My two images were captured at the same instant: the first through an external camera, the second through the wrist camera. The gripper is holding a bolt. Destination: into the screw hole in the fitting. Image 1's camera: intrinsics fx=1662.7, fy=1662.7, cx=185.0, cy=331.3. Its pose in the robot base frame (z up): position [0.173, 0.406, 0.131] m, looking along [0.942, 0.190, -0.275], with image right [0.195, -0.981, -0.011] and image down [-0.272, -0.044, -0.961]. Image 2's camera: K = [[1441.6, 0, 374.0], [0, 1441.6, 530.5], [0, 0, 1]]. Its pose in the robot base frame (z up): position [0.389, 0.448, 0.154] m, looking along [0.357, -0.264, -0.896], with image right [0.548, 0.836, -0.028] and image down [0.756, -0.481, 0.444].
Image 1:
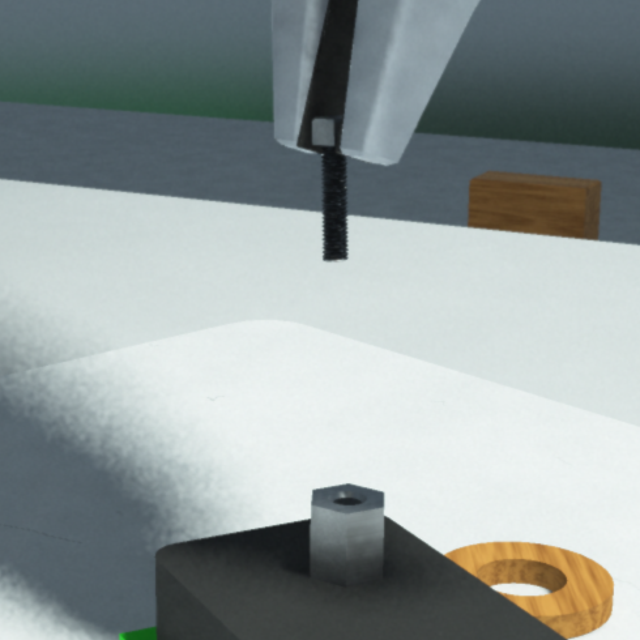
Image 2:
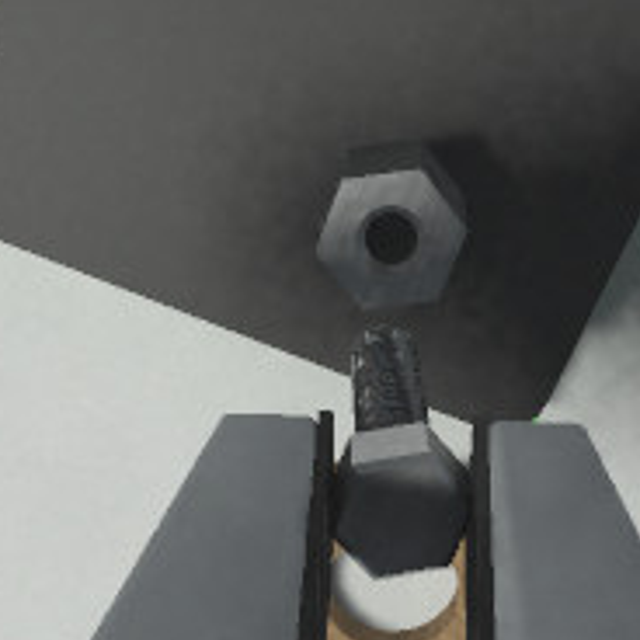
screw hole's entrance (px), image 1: (347, 498)
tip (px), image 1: (335, 260)
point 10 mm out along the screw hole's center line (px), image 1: (348, 437)
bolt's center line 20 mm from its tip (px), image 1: (333, 124)
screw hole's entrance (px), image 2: (390, 241)
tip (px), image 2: (384, 355)
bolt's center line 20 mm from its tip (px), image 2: (400, 511)
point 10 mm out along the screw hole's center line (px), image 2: (388, 274)
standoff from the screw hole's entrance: 38.7 mm
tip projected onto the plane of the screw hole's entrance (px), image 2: (394, 199)
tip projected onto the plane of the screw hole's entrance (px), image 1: (331, 504)

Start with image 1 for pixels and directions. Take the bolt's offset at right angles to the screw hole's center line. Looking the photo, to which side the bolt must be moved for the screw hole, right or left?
Right

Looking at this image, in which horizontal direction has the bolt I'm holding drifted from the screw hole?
To the left.

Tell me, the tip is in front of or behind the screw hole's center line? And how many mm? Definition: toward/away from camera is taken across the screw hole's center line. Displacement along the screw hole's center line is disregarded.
in front, 2.6 mm

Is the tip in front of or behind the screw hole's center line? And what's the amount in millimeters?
in front, 2.6 mm

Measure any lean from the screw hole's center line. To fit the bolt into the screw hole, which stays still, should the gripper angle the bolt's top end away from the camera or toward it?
Angle the top end 3.6 degrees toward the camera.

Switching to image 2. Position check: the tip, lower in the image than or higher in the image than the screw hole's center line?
higher
